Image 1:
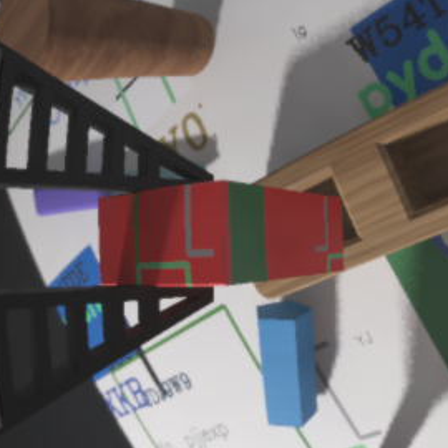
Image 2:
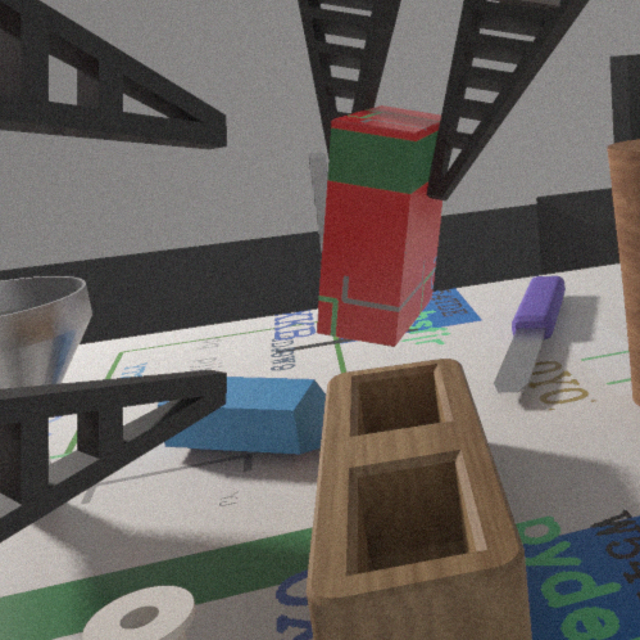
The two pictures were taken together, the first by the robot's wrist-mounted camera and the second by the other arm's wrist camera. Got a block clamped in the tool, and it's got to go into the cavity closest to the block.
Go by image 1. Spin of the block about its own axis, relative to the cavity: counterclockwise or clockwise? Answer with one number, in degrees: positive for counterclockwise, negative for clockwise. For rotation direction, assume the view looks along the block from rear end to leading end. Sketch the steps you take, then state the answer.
Across its leading end, its midline runs from x=282, y=204 to x=285, y=270
Matched to the cavity, that would run from x=274, y=207 to x=294, y=269
So it's rolled about 18° clockwise
Answer: -18
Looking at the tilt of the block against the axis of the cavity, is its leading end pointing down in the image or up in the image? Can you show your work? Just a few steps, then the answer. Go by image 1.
Leading end at x=284, y=237
50 mm back along its center line: x=170, y=237
If it were straight, that would be at x=173, y=285
The difference has a component of 44.9 px up in the image
At about 4.45 px/mm, that's 44.9 / 4.45 = 10.1 mm
Its rear end leans asin(10.1 / 50) = 12° that way, so its leading end points down in the image
Answer: down
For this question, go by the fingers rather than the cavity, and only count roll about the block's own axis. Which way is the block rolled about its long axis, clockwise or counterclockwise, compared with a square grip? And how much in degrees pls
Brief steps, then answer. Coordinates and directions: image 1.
Across its leading end, its midline runs from x=282, y=204 to x=285, y=270
Square in the fingers, that would run from x=284, y=204 to x=284, y=270
So it's rolled about 3° counterclockwise
Answer: counterclockwise, 3°
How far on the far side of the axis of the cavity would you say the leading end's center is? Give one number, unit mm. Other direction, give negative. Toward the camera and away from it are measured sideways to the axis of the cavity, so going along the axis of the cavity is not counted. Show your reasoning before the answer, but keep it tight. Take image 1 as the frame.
Image 1: leading end at x=284, y=237, cavity at x=293, y=227
Image 2: leading end at x=378, y=315, cavity at x=398, y=396
Let g be the gap along the axis, d the offset away from image 1's camera, and s the offset downward in image 1
s ≈ 2.1 mm
In image 1 it looks 3.9 mm out along the axis: 0.54 g + 0.84 d - 0.01 s = 3.9
In image 2 it looks 22.9 mm out along the axis: 0.93 g + 0.38 d + 0.02 s = 22.9
Solving: g = 30.7 mm, d = -15.1 mm
Answer: -15.1
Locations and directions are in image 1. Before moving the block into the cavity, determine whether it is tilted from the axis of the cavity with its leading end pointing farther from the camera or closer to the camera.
farther
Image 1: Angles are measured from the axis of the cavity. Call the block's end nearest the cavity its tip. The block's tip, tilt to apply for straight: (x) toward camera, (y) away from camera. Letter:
x
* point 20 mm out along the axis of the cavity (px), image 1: x=264, y=238
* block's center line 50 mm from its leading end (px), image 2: x=395, y=138
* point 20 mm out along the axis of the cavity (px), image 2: x=391, y=334
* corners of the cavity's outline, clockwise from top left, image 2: x=357, y=377, x=433, y=366, x=445, y=418, x=357, y=432
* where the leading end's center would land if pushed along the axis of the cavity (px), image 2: x=391, y=417
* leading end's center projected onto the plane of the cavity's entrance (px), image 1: x=328, y=219
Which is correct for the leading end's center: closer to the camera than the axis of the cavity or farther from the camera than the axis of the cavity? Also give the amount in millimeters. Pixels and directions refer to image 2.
closer, 14.6 mm
